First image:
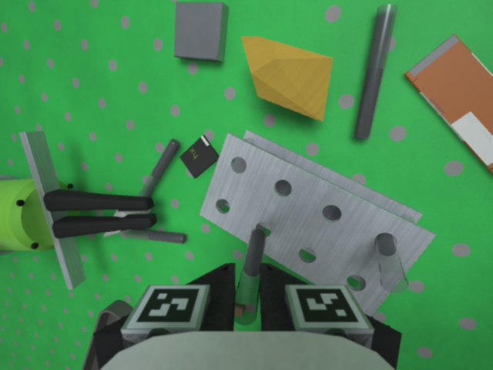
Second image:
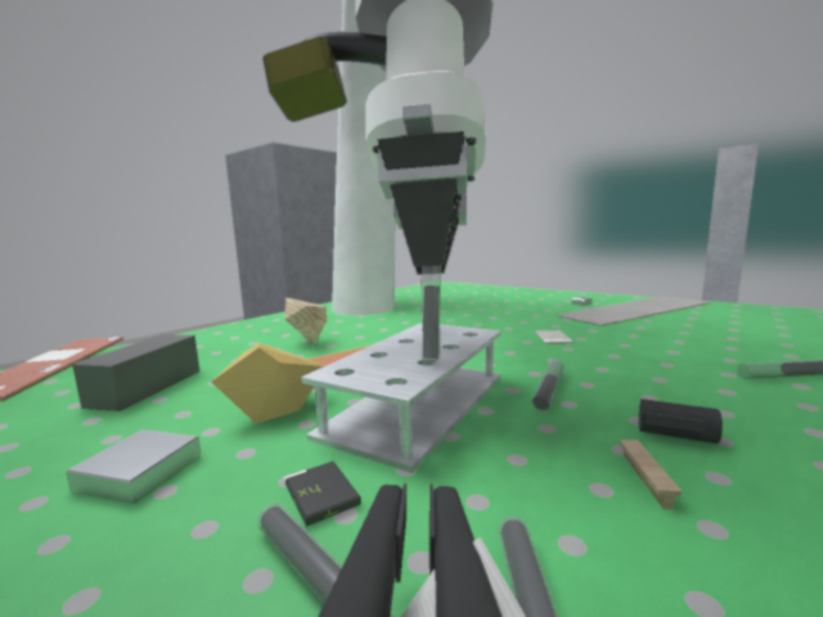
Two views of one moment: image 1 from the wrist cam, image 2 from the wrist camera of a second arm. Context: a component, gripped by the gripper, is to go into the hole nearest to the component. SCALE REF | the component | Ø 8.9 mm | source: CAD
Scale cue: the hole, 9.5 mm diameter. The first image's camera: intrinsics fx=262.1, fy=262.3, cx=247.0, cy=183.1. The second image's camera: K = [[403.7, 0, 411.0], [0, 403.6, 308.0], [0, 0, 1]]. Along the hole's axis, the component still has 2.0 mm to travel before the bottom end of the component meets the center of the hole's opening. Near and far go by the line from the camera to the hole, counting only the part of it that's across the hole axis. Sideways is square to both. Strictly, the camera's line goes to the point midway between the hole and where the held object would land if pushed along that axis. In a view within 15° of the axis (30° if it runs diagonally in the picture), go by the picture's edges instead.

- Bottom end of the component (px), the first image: (258, 233)
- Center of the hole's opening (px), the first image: (263, 229)
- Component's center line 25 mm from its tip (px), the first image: (254, 257)
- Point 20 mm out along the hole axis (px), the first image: (250, 245)
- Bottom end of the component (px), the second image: (430, 359)
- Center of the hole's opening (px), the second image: (426, 362)
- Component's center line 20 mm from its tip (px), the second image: (431, 317)
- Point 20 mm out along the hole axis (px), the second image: (425, 321)
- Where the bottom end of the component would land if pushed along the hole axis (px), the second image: (430, 363)
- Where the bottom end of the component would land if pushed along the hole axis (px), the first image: (259, 232)

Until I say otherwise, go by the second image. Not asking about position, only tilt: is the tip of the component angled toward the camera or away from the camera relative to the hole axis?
Toward

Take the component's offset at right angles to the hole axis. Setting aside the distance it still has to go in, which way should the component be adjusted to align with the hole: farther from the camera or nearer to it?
Farther

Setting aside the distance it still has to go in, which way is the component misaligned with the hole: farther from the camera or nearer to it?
Nearer

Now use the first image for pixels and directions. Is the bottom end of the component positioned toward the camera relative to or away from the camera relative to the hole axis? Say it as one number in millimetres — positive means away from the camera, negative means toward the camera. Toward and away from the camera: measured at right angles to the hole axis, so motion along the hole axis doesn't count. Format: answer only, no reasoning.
+2.9

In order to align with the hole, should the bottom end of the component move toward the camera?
Yes
